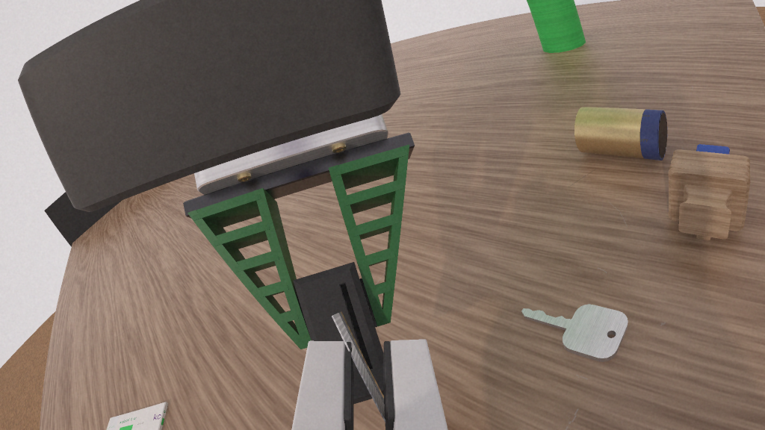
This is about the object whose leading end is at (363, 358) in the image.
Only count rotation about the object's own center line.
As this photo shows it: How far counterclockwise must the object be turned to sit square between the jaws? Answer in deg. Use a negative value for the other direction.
-25
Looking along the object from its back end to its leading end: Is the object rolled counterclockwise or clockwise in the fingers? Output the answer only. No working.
counterclockwise
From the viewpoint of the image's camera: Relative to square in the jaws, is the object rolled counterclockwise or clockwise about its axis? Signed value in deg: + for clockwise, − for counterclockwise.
-25
